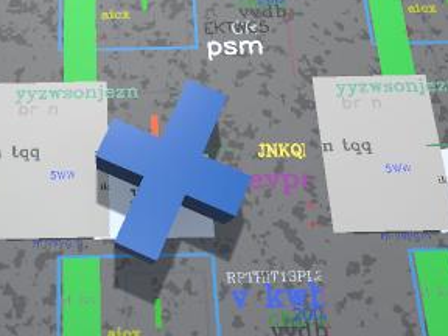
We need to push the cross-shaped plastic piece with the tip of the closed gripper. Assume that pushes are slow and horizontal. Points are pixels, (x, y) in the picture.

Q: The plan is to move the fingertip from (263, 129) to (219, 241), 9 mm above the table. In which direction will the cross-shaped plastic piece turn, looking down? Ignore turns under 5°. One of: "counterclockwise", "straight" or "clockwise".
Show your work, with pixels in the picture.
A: In the picture, it goes mostly down.
The center of mass is at (169, 172).
The push's line passes right of the center of mass.
Pushing down, right of the center of mass, turns it clockwise.
Answer: clockwise
